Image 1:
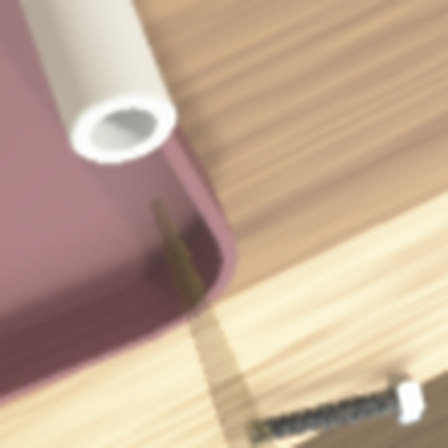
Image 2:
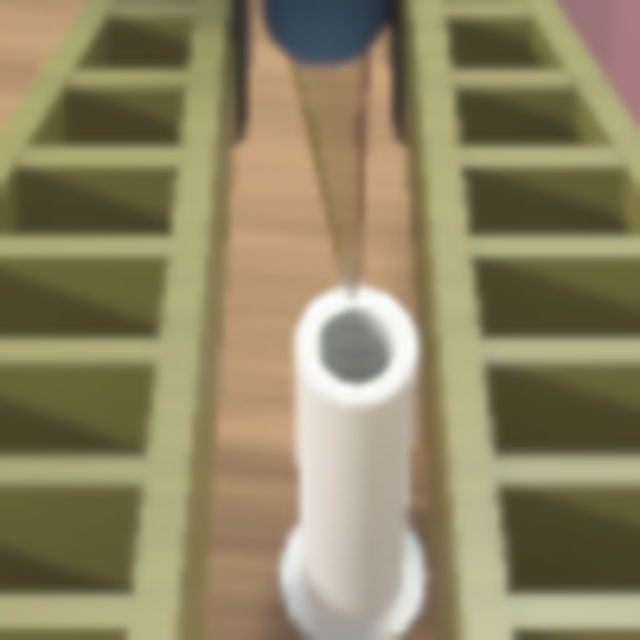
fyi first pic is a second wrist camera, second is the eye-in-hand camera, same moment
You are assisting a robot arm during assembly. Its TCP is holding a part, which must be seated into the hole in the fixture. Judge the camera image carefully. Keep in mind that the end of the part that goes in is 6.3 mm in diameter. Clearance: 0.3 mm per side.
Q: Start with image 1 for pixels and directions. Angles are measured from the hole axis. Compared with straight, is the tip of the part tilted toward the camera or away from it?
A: The tip is tilted 5.1° away from the camera.

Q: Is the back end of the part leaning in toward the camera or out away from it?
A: toward
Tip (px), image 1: (156, 202)
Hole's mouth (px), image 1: (123, 130)
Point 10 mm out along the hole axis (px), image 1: (154, 212)
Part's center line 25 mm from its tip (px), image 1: (238, 413)
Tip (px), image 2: (352, 296)
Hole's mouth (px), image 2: (356, 345)
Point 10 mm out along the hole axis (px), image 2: (356, 294)
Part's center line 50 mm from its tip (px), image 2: (328, 36)
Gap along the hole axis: 0.9 cm
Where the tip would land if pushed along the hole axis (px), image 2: (351, 340)
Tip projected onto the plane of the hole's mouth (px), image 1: (129, 130)

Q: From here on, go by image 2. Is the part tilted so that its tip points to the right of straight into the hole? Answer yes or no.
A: yes

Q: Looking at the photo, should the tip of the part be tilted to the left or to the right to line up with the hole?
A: To the left.

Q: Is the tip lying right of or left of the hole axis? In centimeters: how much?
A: 0.0 cm
